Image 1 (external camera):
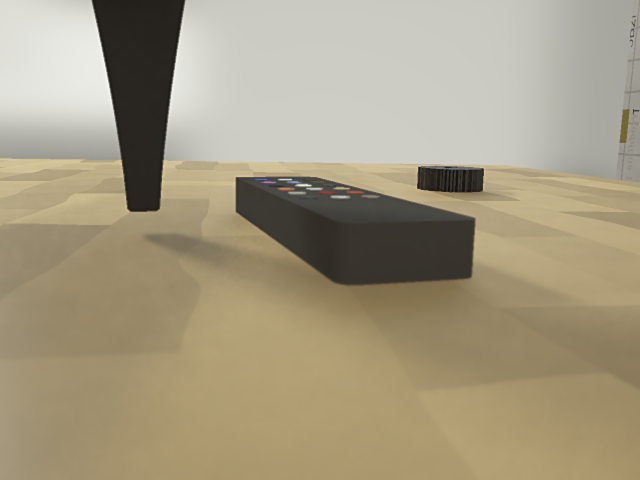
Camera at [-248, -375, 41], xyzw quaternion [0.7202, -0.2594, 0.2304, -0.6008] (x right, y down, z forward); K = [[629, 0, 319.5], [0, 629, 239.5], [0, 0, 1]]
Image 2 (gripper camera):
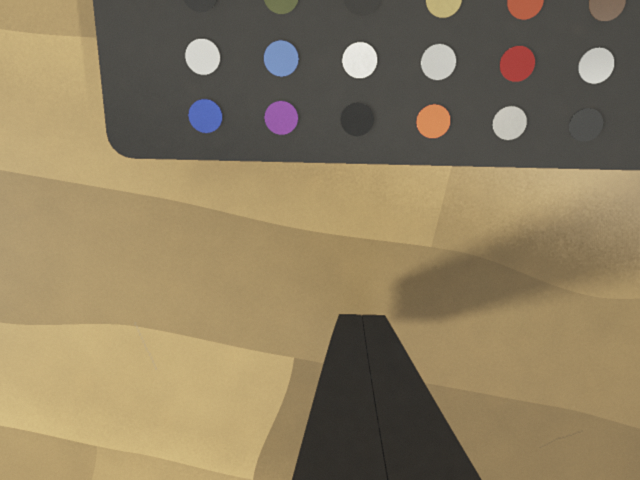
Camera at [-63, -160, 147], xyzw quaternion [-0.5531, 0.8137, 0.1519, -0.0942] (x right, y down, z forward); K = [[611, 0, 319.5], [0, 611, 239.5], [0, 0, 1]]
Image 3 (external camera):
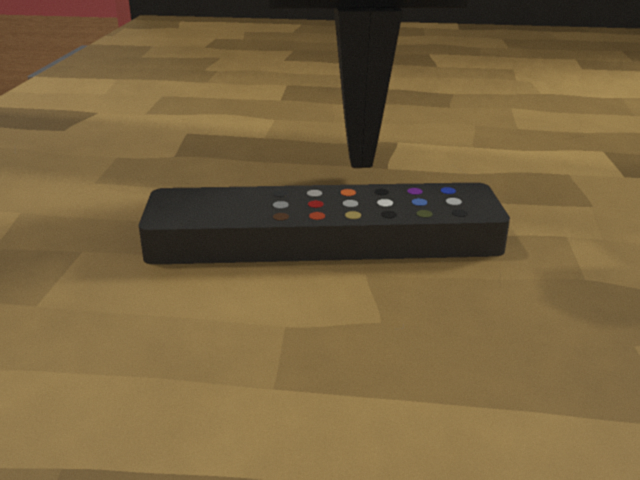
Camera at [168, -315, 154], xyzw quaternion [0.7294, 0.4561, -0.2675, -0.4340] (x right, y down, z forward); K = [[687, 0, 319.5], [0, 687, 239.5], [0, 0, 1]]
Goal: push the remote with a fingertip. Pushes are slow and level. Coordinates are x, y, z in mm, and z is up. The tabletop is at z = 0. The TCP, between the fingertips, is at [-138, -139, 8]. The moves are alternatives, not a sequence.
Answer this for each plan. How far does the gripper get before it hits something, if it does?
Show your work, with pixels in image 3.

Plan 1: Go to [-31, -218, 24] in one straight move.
Path of the gripper's tip: [360, 164] to [315, 260]
Height above the table: 8 mm to 24 mm
After 42 mm, a finger hits the remote at [338, 184].
Answer: About 42 mm

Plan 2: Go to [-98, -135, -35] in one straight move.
Path of the gripper's tip: [360, 164] to [400, 263]
Height above the table: 8 mm to -35 mm
After 12 mm, a finger hits the table at [369, 187].
Answer: About 12 mm

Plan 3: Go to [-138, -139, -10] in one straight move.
Path of the gripper's tip: [360, 164] to [359, 195]
Height above the table: 8 mm to -10 mm
After 9 mm, a finger hits the table at [360, 182].
Answer: About 9 mm
